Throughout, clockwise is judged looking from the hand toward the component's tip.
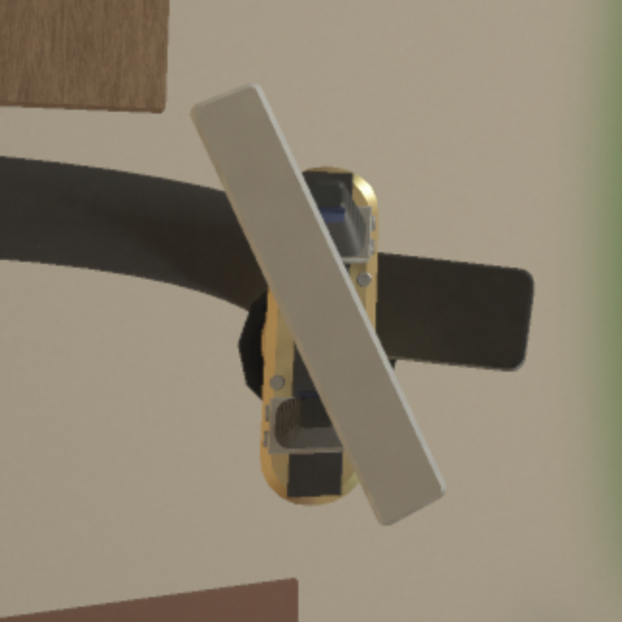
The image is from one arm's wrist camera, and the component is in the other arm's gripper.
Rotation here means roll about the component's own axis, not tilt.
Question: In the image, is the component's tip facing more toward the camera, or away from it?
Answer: Toward
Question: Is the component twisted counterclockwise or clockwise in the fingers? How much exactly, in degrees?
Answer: 26° clockwise
